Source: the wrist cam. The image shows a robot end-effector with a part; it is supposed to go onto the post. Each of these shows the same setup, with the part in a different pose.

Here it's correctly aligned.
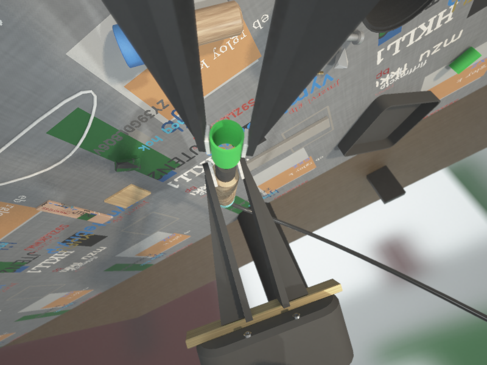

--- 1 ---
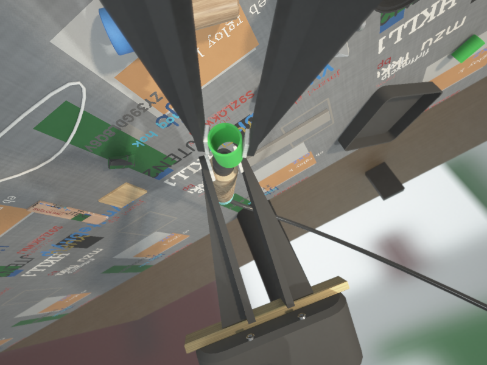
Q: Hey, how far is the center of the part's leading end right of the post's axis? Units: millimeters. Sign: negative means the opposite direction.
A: 3.3
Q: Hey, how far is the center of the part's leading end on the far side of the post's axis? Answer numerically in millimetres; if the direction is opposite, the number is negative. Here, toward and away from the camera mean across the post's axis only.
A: -0.4
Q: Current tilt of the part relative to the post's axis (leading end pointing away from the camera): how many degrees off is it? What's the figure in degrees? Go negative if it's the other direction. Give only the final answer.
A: 6.2
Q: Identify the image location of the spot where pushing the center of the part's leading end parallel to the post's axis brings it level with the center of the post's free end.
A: (228, 157)
